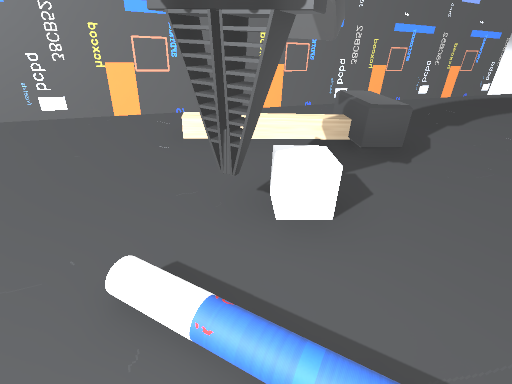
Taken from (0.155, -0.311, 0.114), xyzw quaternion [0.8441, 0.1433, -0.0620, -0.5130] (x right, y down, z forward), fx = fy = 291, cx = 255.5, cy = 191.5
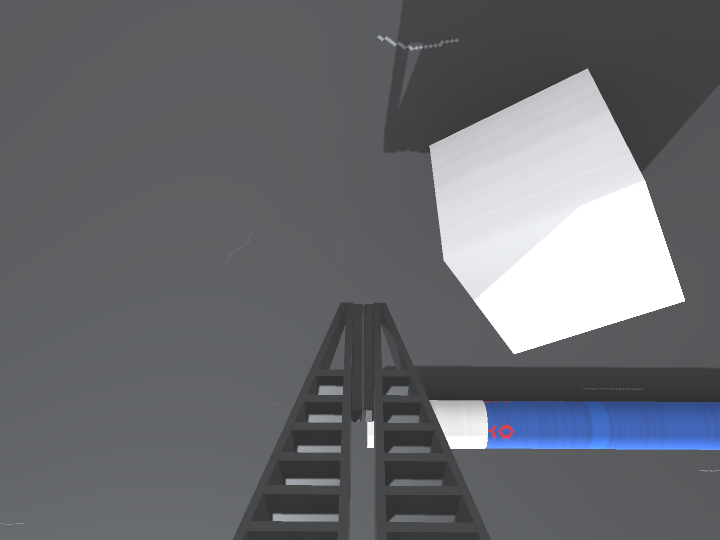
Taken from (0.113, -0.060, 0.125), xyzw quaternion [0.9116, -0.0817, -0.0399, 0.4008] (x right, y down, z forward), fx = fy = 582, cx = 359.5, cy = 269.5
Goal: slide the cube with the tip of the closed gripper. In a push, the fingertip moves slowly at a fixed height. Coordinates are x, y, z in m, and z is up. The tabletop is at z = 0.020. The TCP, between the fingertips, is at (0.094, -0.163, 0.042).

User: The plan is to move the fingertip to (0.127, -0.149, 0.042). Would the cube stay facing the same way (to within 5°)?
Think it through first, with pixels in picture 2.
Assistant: The push goes from (363, 310) to (509, 252).
In picture 2, it goes mostly right.
The center of mass is at (549, 218). Projected to the push's height, it's at (554, 235).
The push's line passes through the center of mass.
Pushing right, through the center of mass, slides it with almost no turn.
Answer: Yes.
